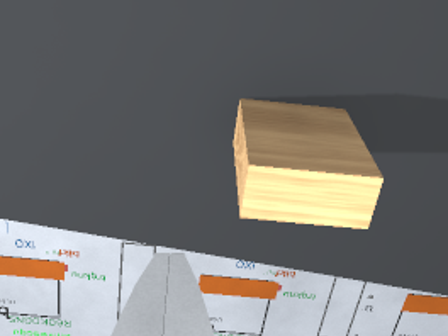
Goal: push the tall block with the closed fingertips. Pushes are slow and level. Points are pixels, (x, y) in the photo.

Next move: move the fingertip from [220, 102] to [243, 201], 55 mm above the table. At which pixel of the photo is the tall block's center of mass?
[298, 157]

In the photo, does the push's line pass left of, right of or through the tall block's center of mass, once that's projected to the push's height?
Left of it

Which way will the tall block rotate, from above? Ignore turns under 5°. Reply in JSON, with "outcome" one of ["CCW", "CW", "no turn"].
{"outcome": "CCW"}
